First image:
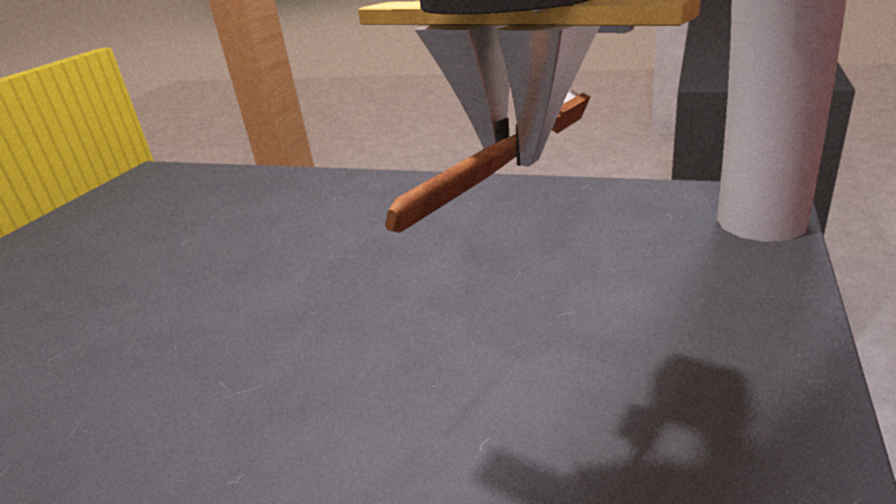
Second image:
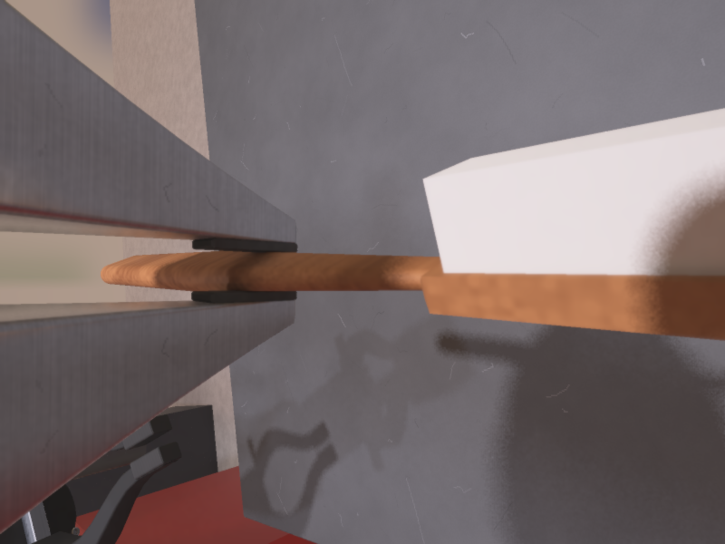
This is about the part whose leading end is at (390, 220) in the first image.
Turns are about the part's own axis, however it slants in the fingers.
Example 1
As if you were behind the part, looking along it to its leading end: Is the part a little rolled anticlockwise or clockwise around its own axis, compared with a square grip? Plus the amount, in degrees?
Anticlockwise, 23 deg
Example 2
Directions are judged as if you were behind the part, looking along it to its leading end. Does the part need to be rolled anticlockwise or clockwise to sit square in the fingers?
Clockwise
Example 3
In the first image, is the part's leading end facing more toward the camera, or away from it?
Toward
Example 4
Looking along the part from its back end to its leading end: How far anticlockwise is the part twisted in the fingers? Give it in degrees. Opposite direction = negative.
23
